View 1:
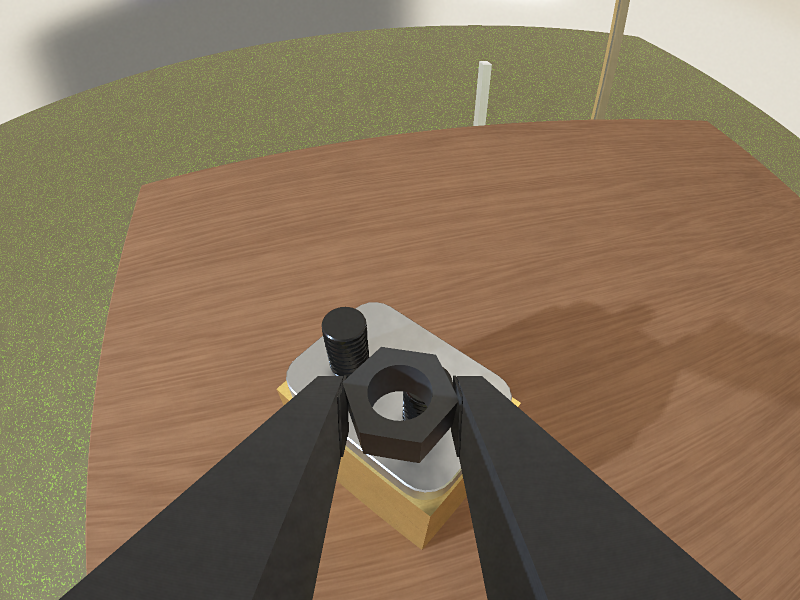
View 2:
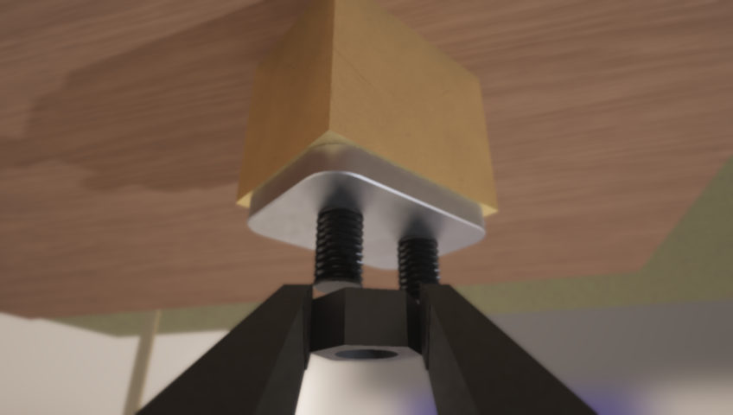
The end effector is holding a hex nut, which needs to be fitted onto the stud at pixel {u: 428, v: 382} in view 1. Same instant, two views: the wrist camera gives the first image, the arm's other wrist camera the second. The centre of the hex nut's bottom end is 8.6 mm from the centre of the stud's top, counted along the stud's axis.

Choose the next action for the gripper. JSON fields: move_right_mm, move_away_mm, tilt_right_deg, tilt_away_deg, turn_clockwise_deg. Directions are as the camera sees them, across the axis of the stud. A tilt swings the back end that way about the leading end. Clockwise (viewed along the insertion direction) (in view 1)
{"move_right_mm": 7.6, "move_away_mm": 17.0, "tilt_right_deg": 0, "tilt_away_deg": 0, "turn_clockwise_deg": 0}
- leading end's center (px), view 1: (399, 416)
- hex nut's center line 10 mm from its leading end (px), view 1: (399, 398)
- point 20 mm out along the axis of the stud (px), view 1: (431, 343)
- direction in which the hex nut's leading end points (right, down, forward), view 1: [0.00, 0.67, 0.74]
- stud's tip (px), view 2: (338, 288)
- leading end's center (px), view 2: (366, 301)
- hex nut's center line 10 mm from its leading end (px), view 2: (366, 340)
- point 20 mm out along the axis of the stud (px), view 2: (336, 355)
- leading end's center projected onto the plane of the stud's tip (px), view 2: (366, 271)
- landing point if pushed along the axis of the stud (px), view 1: (399, 430)
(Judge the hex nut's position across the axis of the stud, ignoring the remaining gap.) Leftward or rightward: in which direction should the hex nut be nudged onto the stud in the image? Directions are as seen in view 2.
Leftward
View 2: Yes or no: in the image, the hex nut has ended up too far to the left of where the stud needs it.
No
